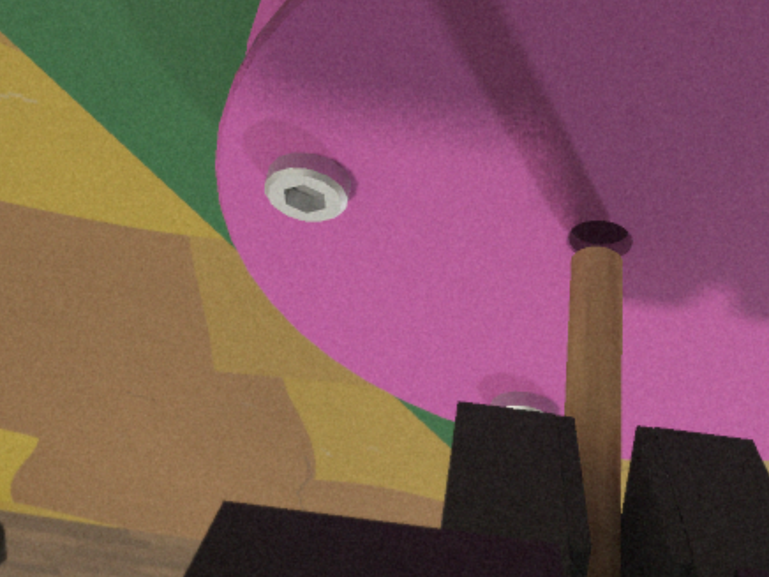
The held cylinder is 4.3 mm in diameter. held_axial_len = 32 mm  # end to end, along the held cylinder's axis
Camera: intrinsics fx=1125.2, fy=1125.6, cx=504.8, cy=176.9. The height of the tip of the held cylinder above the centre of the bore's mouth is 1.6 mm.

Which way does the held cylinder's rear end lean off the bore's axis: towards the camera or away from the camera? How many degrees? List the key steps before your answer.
Leading end at (596, 260)
20 mm back along its center line: (591, 489)
If it were straight, that would be at (585, 488)
The difference has a component of 0.5 px away from the camera
At about 6.01 px/mm, that's 0.5 / 6.01 = 0.1 mm
Its rear end leans asin(0.1 / 20) = 0° that way
Answer: 0°

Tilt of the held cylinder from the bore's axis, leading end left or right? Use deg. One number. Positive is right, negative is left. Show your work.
Leading end at (596, 260)
20 mm back along its center line: (591, 489)
If it were straight, that would be at (585, 488)
The difference has a component of 5.3 px right
At about 14.07 px/mm, that's 5.3 / 14.07 = 0.4 mm
Its rear end leans asin(0.4 / 20) = 1° that way, so its leading end points left
Answer: -1

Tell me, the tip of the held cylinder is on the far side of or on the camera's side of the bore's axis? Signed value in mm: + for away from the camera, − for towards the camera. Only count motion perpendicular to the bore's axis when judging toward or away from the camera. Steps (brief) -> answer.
Leading end at (596, 260), bore at (599, 240)
Gap along the axis ≈ 1.6 mm
Pushed straight in, it lands at (597, 244)
Its miss has a component of 4.2 px away from the camera
Scale that way ≈ 7.16 px/mm
Offset = 4.2 / 7.16 = 0.6 mm
Answer: +0.6

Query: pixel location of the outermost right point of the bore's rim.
(630, 242)

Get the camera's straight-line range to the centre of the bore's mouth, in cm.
9.4 cm

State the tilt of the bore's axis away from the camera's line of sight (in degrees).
53°
